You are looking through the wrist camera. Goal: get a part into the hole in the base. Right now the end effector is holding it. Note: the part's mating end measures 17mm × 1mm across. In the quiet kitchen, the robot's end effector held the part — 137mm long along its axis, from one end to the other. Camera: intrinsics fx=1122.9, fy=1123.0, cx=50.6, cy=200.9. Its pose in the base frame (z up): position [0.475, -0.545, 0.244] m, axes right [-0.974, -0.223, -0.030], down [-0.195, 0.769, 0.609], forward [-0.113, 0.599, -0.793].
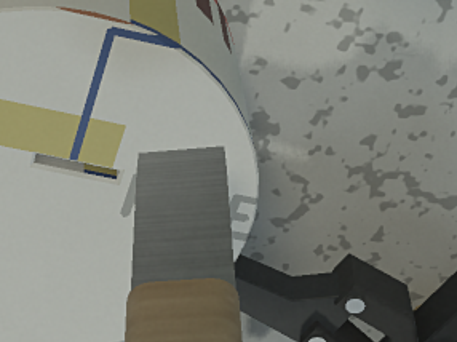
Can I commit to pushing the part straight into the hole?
Not yet. Swing the part's tail end 3 deg right and 4 deg farther from the camera, pivoting on its tip. Turn it 22 deg clockwise, as seen from its tail end. Move the part 21.5 mm left and 14.6 mm farther from the camera. Then slide it straight in.
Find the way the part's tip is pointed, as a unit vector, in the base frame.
[-0.07, 0.04, -1.00]
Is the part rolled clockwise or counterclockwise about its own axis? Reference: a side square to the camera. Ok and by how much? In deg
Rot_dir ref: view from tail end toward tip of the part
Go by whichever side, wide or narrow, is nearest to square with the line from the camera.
counterclockwise, 4 deg
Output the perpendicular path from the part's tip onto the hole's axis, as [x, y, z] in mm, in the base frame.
[16.2, 20.2, 0.0]
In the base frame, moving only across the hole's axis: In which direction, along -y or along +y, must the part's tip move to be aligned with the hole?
+y
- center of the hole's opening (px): (76, 168)
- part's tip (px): (181, 150)
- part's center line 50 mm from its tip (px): (183, 314)
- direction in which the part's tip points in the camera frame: [0.09, -0.56, 0.82]
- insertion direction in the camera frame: [0.03, -0.61, 0.79]
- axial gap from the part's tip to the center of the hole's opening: 15.6 mm
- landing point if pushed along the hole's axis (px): (176, 107)
